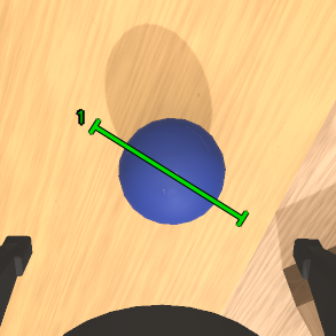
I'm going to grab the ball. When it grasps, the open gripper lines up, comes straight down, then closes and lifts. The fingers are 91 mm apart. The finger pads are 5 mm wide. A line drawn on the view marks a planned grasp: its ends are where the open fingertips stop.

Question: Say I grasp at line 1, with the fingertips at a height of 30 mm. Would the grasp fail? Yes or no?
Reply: No
